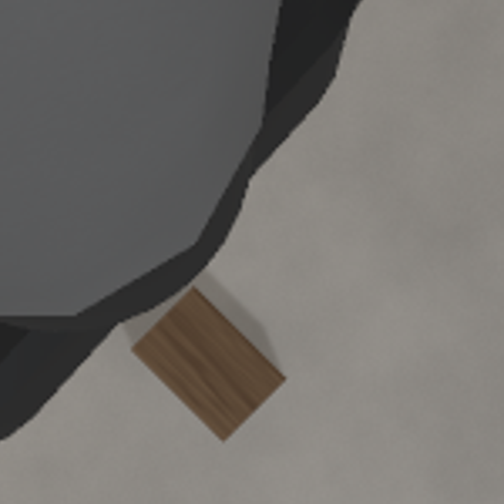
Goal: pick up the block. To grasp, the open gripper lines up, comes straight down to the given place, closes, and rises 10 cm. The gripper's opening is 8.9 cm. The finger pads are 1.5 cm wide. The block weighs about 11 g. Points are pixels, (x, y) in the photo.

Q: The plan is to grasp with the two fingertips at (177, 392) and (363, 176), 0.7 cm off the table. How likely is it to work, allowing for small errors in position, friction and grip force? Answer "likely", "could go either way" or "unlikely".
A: could go either way
